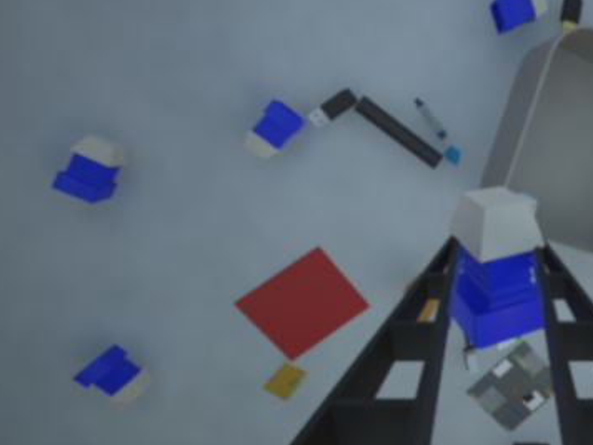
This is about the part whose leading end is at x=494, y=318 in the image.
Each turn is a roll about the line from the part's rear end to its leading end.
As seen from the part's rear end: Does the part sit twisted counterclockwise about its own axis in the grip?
yes
